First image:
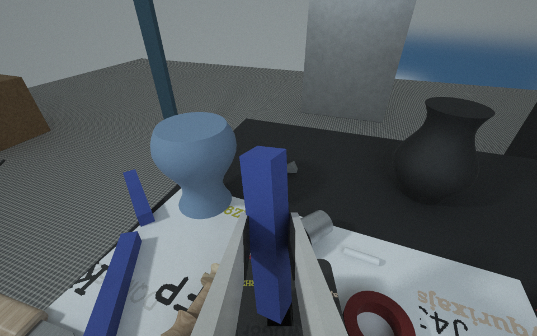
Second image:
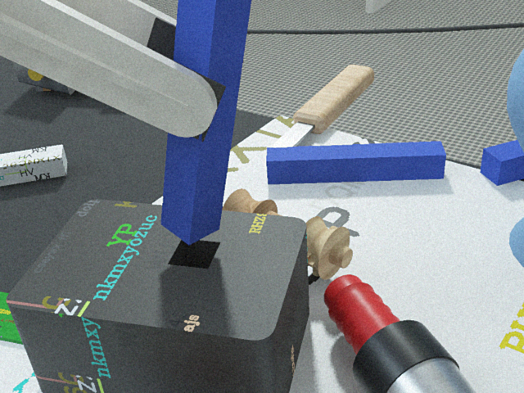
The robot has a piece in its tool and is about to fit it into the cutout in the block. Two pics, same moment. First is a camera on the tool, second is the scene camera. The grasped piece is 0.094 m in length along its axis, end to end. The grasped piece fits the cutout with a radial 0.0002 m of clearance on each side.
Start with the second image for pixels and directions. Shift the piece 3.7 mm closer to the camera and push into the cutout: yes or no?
No. Swing the piece's upper end 12 degrees left, pivoting on its tip. Turn it 28 degrees counterclockwise, as seen from its upper end. Then make that move, and push it straight in.
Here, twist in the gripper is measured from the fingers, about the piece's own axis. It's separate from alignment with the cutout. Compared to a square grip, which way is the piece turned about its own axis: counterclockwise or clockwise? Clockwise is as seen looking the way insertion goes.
Clockwise
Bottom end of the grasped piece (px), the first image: (274, 307)
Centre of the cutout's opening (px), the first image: (279, 312)
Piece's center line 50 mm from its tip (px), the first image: (269, 236)
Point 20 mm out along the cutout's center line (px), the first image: (280, 294)
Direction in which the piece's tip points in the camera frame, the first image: [0.06, 0.92, 0.38]
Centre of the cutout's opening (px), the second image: (194, 253)
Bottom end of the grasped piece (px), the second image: (190, 227)
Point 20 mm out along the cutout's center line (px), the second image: (187, 207)
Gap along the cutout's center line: 9.1 mm
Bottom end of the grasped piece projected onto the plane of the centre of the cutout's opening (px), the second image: (193, 247)
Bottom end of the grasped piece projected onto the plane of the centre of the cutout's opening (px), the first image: (274, 315)
